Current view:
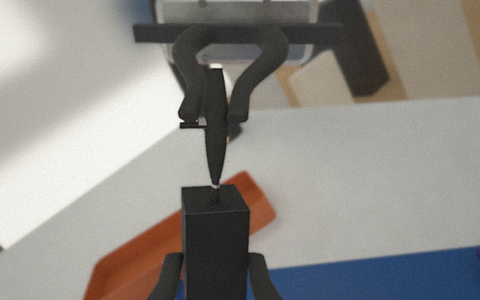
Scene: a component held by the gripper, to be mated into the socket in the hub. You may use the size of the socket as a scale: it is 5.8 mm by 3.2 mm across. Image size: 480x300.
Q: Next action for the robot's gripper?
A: It's lined up and straight, so push it straight in.
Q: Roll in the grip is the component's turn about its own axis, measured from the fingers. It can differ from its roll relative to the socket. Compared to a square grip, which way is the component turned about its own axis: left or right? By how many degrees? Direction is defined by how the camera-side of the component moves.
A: Unclear from this view: somewhere between 0° and 31° right. I'd look again from closer, or from another side.
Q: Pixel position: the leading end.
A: (215, 198)
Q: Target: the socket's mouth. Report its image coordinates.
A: (215, 199)
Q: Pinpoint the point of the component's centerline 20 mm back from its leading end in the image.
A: (215, 143)
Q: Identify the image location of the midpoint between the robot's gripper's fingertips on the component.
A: (211, 118)
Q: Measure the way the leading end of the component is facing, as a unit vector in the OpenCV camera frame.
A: [-0.01, 0.97, 0.26]
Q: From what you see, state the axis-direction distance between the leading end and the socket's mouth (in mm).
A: 0.2
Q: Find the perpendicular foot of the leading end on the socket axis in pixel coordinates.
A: (215, 198)
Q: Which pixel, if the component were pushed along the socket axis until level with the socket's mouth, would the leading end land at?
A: (215, 199)
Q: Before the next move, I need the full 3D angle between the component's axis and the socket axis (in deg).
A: 0
